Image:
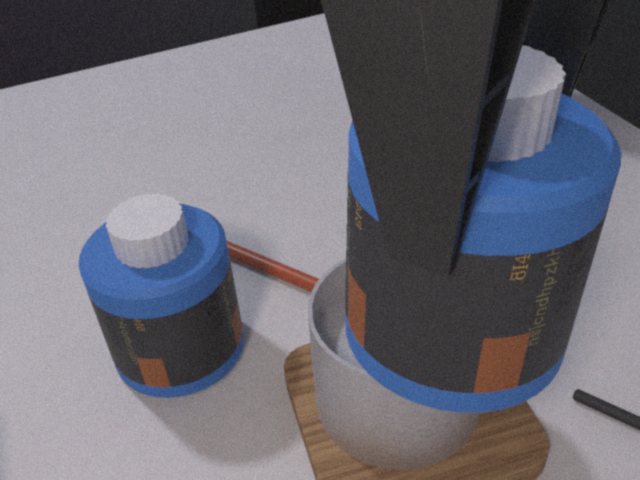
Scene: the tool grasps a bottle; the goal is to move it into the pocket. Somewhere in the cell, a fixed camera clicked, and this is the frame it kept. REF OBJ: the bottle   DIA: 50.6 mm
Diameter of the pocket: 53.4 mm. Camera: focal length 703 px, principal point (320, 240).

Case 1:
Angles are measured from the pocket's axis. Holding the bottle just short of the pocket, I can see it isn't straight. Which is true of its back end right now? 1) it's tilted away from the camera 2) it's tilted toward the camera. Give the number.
1
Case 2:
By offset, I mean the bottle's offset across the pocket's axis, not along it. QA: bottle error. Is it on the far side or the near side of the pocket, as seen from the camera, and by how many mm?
Near side, 35.7 mm
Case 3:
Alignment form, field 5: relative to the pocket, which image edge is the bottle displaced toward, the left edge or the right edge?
Right edge
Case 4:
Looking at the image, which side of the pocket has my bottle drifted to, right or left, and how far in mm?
Right, 14.1 mm
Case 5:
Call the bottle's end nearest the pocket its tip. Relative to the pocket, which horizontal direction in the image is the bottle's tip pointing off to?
Left
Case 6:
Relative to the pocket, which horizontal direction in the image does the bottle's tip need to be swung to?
Right
